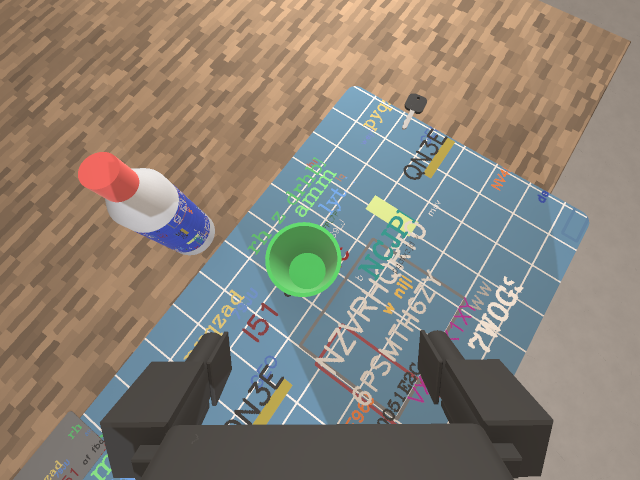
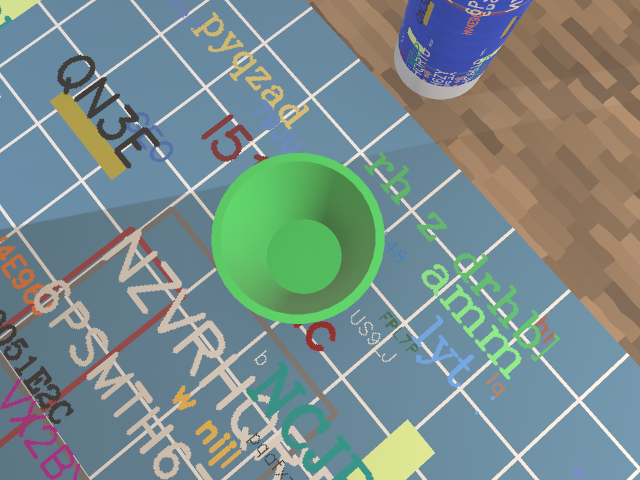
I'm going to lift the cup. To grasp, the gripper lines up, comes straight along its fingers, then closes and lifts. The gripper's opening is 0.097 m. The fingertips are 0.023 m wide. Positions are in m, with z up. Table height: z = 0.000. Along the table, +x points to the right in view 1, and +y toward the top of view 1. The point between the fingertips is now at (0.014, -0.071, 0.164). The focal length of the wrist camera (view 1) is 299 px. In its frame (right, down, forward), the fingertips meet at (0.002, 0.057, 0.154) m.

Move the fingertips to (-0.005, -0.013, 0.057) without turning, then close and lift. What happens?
It's held firmly, and lifts cleanly.

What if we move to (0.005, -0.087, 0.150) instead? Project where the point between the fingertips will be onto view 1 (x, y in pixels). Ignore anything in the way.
(307, 379)

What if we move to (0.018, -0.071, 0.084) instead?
(328, 340)

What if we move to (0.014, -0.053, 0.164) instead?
(324, 314)

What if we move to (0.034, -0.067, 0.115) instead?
(354, 338)

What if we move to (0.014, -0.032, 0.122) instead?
(323, 283)

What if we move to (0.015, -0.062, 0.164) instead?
(326, 332)

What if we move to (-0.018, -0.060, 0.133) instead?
(273, 327)

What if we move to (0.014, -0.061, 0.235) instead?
(324, 336)
